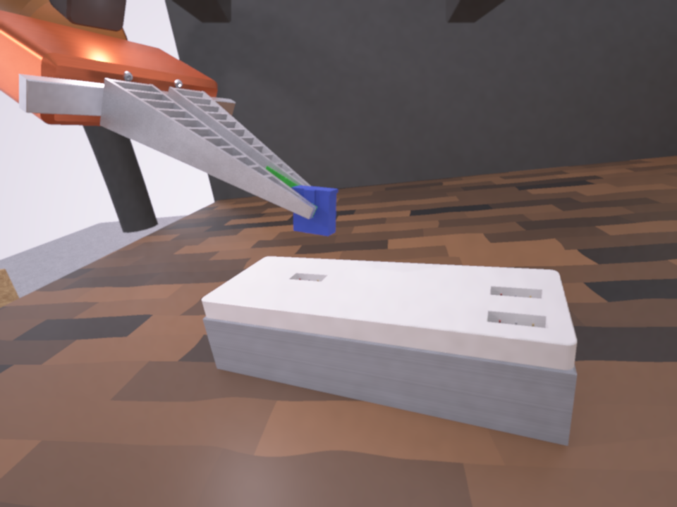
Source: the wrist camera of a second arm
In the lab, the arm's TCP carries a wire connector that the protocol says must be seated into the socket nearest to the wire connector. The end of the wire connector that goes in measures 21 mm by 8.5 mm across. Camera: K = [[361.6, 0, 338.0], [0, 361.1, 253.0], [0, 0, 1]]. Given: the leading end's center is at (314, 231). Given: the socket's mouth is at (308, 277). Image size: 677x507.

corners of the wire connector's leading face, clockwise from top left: (293, 230), (301, 227), (335, 232), (328, 236)
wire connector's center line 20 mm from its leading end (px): (314, 194)
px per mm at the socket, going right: 1.7
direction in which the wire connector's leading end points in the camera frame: [-0.03, 0.95, 0.33]
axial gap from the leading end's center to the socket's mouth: 29 mm
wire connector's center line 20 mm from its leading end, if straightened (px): (308, 195)
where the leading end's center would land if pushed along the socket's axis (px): (321, 279)
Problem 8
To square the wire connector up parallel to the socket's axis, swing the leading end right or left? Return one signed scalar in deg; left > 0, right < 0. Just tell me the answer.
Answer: -9
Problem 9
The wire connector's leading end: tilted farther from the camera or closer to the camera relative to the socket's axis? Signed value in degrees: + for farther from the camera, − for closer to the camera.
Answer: 0
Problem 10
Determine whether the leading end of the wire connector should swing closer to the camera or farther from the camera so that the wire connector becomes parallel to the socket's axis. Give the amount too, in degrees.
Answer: 0°
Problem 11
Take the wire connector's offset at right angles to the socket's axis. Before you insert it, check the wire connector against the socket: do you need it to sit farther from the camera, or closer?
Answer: Farther
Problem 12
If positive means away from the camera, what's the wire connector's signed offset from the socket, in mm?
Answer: -7 mm
